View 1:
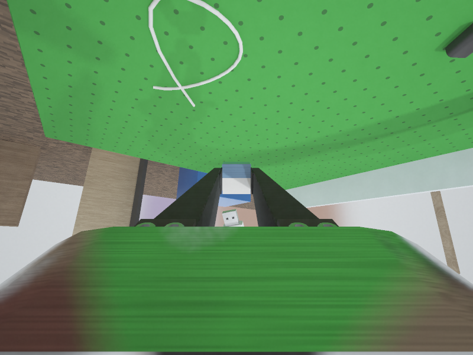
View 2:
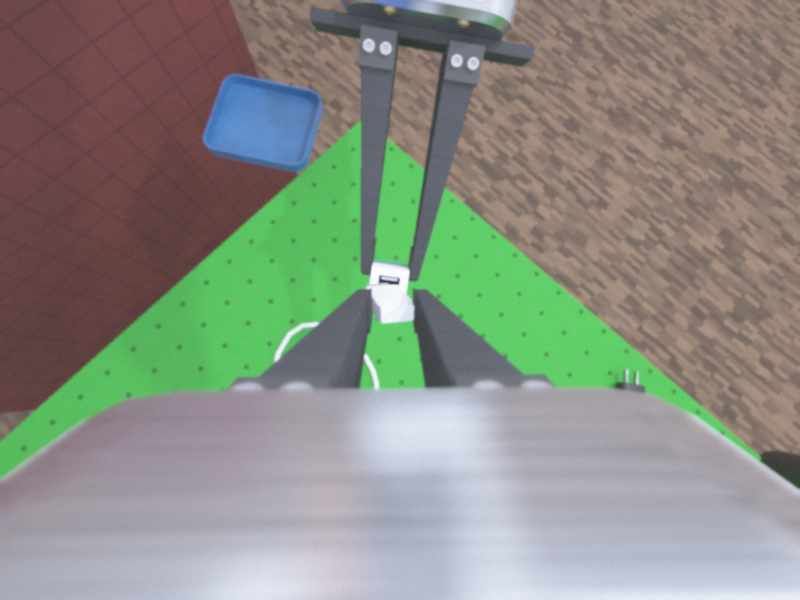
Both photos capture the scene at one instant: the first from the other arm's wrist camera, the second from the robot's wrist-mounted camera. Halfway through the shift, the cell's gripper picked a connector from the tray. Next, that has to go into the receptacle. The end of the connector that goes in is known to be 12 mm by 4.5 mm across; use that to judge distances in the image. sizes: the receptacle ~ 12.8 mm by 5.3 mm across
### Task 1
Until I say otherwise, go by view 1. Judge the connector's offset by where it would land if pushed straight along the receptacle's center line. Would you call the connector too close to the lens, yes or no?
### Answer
No

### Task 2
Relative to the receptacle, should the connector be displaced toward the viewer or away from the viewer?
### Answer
Toward the viewer

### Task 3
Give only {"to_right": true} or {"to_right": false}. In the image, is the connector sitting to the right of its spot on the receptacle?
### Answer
{"to_right": false}

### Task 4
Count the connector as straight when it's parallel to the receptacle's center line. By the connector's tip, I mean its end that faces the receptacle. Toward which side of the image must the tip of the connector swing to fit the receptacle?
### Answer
Right

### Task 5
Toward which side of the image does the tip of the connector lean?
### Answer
Left
